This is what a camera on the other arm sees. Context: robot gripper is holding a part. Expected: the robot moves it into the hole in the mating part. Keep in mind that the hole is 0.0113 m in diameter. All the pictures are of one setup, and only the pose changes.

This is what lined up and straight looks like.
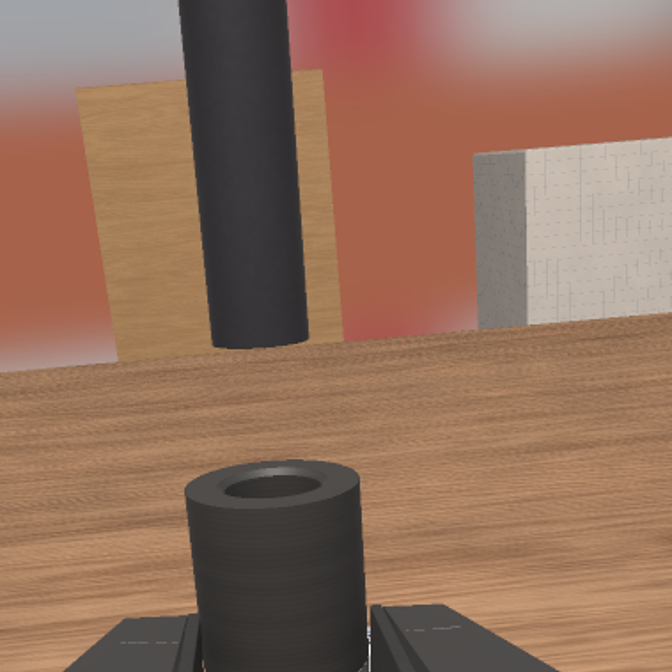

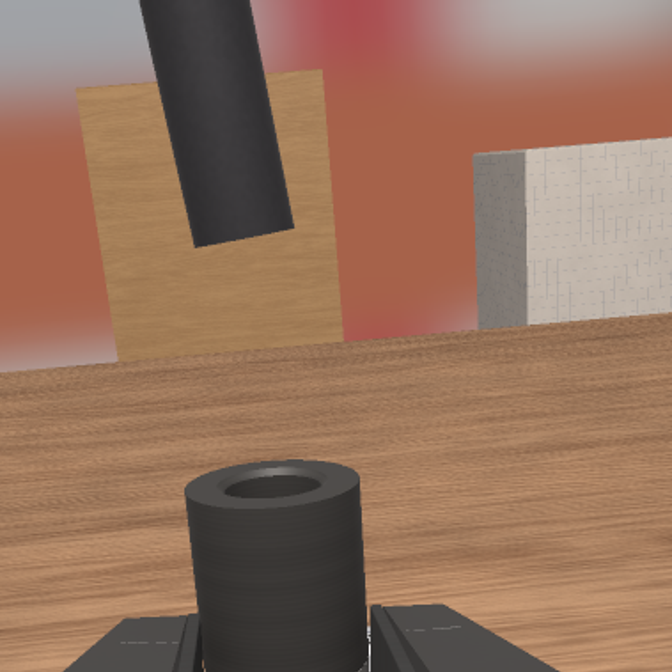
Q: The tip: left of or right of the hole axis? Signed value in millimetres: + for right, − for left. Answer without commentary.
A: -0.8

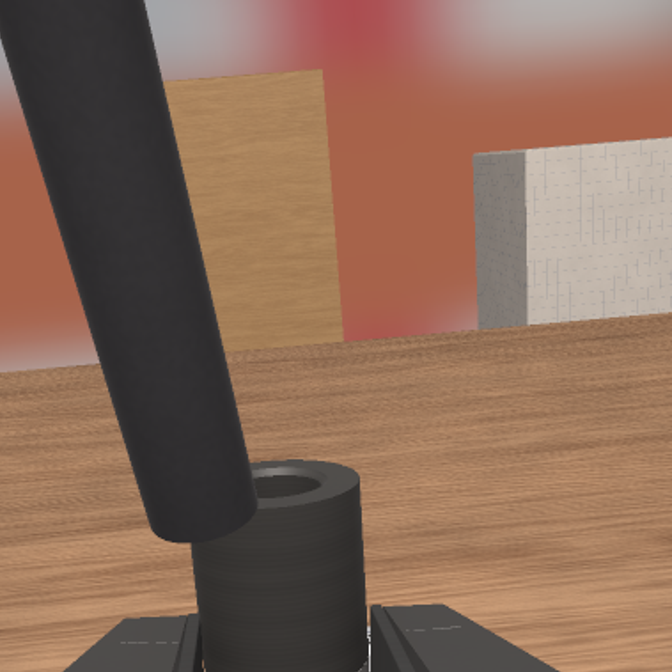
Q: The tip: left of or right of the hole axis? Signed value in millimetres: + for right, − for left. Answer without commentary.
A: -7.5

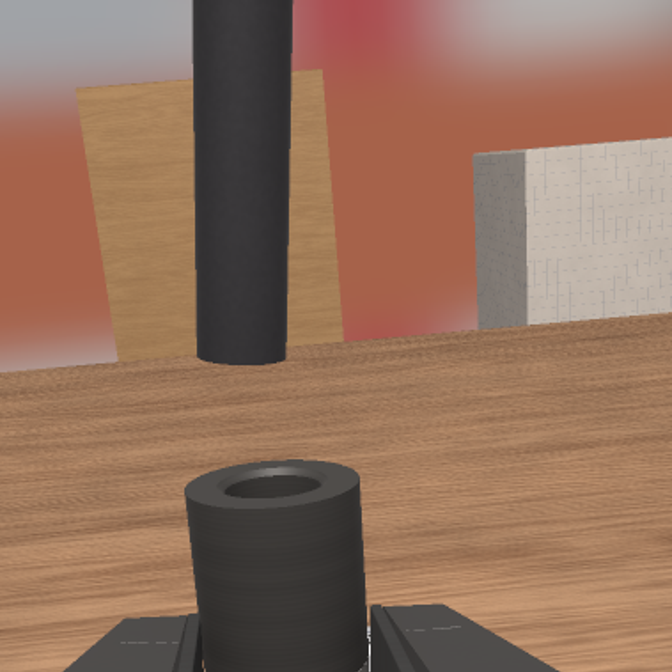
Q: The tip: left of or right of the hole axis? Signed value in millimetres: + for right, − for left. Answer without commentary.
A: -2.3

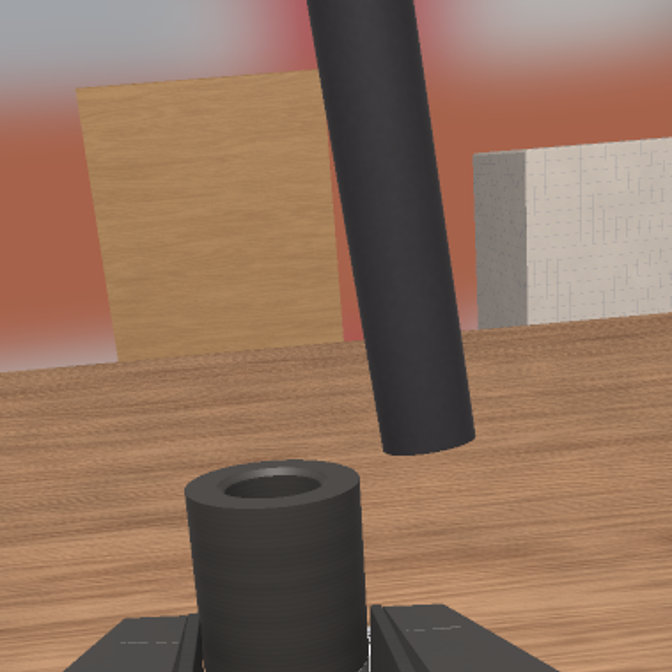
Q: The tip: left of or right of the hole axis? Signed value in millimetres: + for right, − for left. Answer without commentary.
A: 18.3

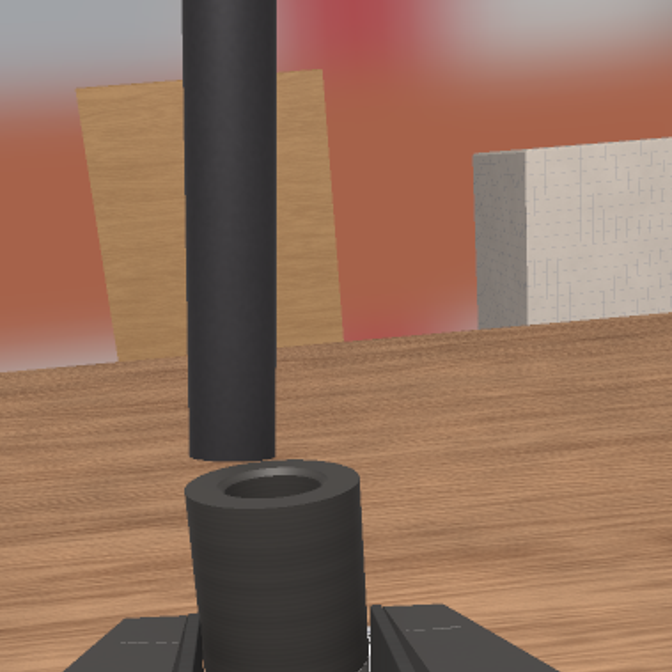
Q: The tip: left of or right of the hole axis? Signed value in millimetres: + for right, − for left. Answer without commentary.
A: -4.5

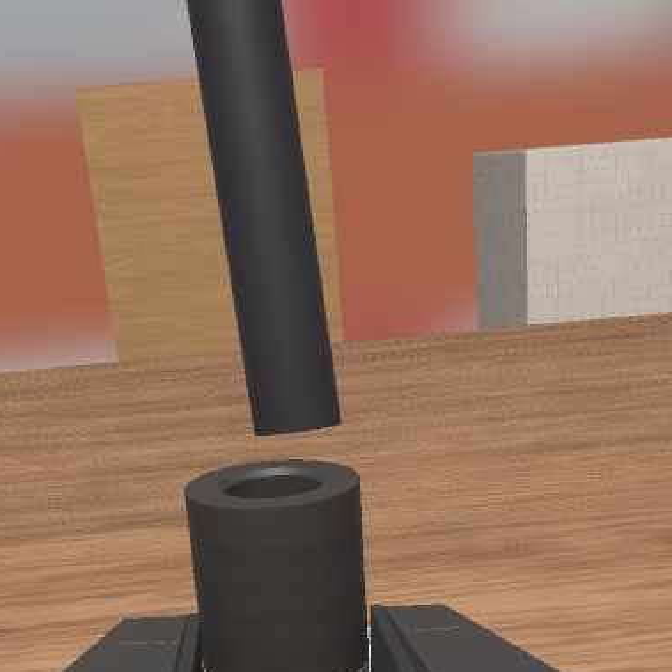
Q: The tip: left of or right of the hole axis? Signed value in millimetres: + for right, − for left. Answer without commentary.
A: 3.6

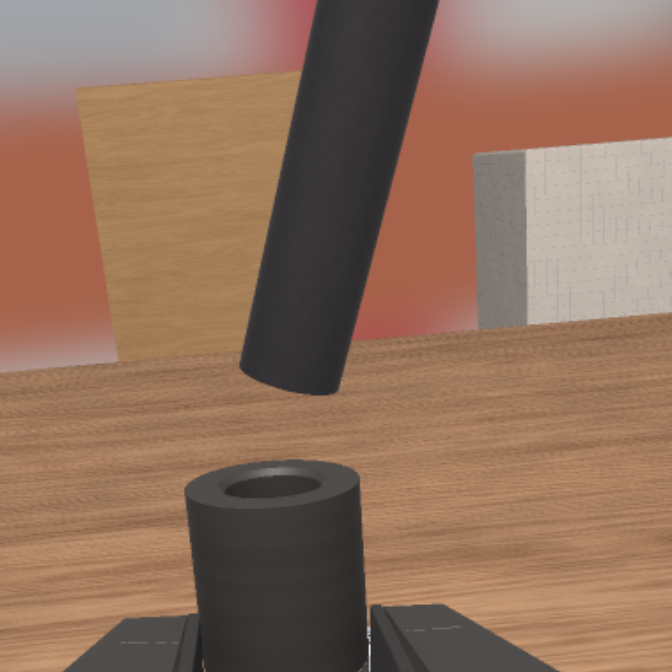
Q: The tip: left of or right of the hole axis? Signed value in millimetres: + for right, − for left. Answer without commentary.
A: 2.8
